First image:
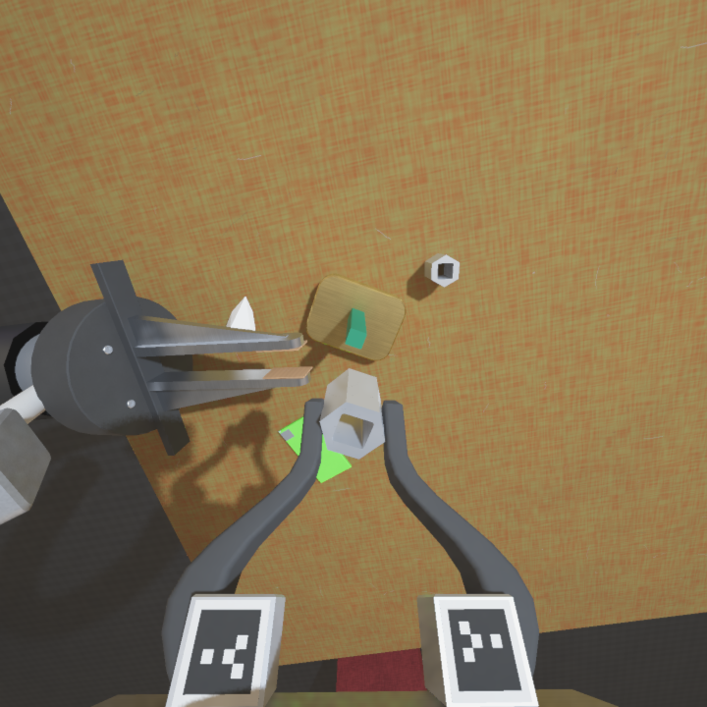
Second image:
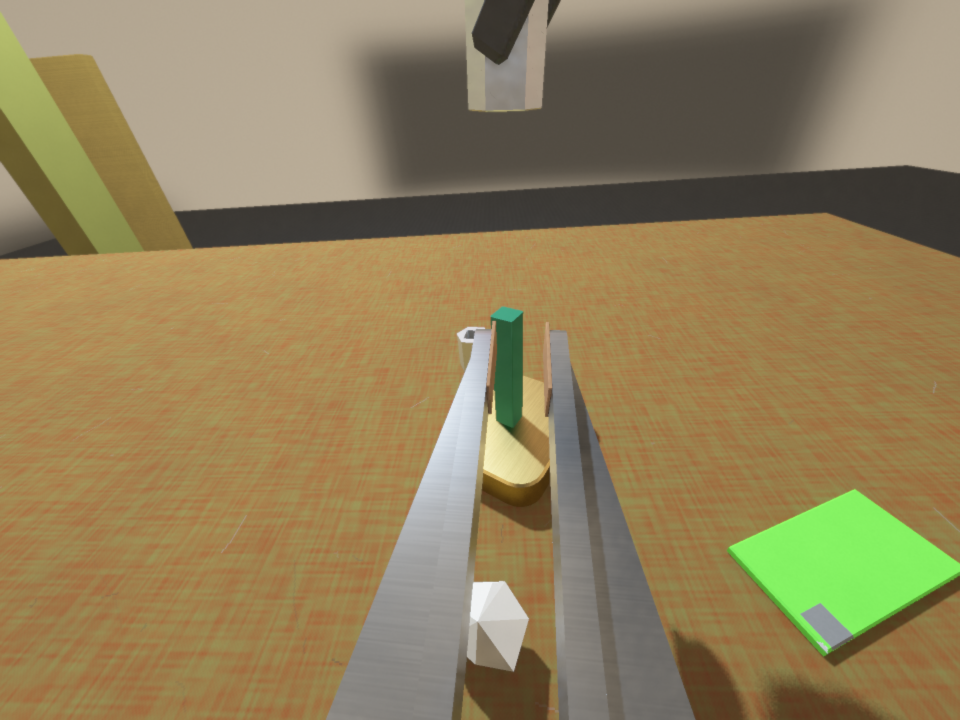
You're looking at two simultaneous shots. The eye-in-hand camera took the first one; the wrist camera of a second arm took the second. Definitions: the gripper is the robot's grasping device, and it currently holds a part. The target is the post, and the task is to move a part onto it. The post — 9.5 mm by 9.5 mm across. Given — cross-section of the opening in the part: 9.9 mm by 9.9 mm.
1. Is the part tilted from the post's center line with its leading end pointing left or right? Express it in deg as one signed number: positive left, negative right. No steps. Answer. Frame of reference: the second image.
2
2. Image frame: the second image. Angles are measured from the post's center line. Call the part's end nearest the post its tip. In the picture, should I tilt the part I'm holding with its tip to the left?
No
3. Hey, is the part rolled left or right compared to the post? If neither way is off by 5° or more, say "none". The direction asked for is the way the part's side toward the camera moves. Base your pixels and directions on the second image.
none
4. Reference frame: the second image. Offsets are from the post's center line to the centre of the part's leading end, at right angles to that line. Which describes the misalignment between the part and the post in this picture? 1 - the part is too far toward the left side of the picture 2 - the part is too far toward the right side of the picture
2
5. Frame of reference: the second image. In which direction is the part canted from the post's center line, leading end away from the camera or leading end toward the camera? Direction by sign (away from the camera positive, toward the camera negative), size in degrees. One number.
1
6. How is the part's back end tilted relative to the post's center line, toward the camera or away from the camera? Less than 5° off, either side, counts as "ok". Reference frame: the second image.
ok
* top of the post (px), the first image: (356, 338)
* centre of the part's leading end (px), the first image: (354, 393)
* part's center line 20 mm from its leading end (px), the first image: (353, 426)
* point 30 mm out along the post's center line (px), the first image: (355, 358)
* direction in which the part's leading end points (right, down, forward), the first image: [0.02, -0.37, 0.93]
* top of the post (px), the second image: (506, 313)
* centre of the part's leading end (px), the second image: (504, 109)
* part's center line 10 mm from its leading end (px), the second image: (505, 63)
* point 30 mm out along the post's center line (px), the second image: (504, 233)
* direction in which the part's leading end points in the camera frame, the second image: [0.02, 0.80, 0.60]
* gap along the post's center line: 6.38 cm
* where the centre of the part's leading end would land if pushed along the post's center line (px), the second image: (508, 314)
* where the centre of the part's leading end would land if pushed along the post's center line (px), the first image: (355, 340)
